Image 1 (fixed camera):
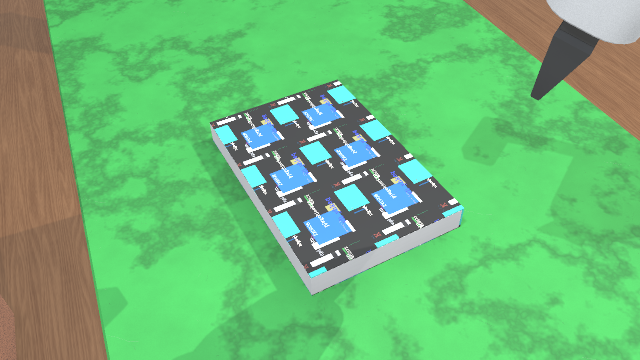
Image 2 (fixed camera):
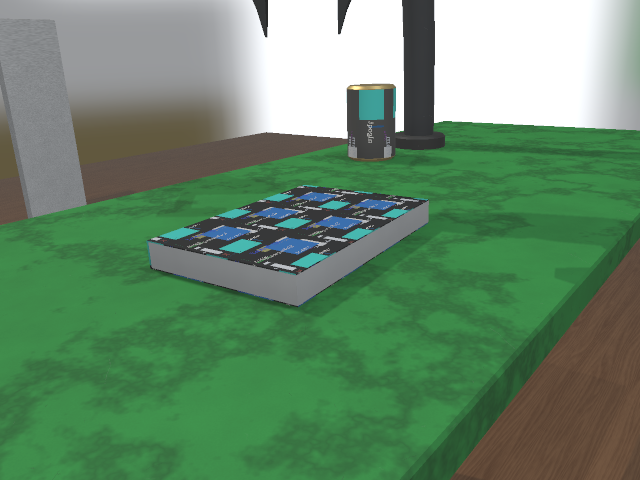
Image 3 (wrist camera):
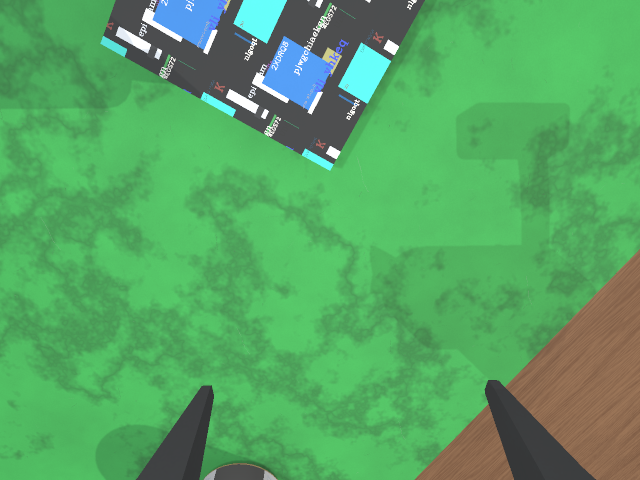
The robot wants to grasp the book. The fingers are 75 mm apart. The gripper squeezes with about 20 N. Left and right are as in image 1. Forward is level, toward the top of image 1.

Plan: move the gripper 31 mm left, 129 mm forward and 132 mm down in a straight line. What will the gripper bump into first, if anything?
Nothing
